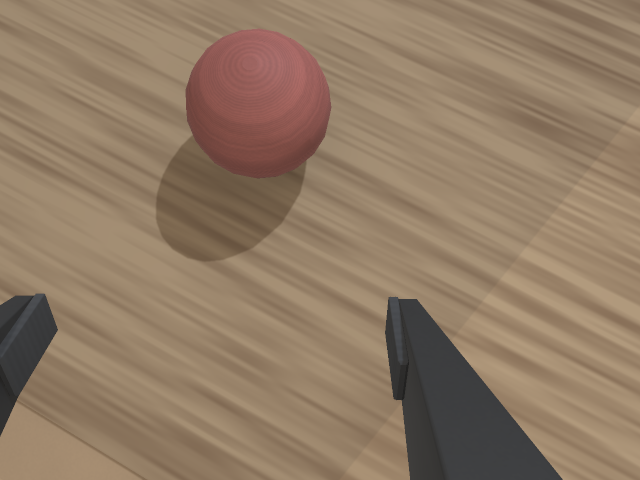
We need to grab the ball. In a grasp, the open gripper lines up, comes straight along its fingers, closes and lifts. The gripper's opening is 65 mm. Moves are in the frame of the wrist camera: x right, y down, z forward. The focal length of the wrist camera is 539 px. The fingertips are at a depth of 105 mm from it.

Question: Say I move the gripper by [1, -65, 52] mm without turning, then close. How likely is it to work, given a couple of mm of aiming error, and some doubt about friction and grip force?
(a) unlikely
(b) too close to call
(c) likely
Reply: b

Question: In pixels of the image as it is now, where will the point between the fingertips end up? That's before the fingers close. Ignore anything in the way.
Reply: [257, 65]

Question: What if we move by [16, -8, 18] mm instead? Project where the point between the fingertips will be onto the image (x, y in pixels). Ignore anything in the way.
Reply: [303, 264]

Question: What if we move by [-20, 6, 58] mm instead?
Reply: [189, 306]
